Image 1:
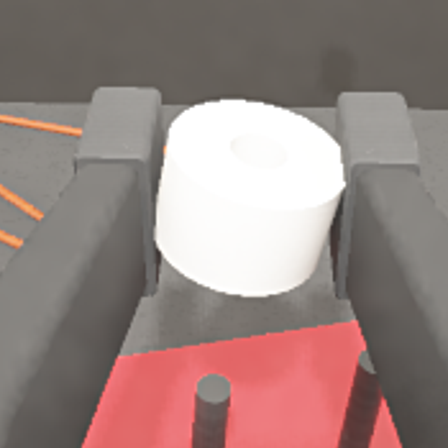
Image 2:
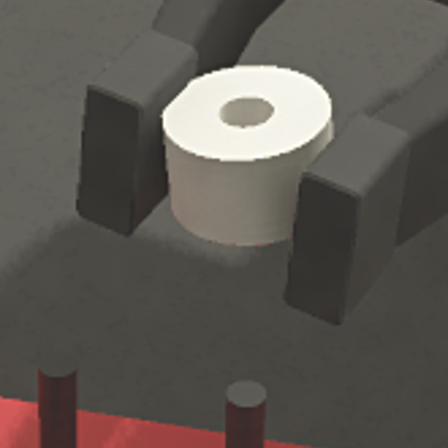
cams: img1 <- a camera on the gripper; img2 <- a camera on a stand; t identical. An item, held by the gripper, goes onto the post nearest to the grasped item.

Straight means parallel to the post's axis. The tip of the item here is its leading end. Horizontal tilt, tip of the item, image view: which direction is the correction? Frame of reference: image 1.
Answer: Right
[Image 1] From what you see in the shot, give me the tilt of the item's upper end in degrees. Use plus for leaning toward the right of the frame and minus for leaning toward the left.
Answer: 6°
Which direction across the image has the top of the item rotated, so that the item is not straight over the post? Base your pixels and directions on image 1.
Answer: Right
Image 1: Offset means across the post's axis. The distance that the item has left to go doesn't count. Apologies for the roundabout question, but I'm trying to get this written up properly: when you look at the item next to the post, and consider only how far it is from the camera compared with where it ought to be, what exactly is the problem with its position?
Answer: It's too close to the camera
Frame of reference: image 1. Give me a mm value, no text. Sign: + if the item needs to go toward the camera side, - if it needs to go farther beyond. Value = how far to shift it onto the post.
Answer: -2.1
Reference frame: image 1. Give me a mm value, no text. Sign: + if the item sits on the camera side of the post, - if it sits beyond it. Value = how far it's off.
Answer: 2.1
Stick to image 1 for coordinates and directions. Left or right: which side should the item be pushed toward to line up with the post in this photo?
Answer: left
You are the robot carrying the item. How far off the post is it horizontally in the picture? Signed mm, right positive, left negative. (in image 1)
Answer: +1.1 mm
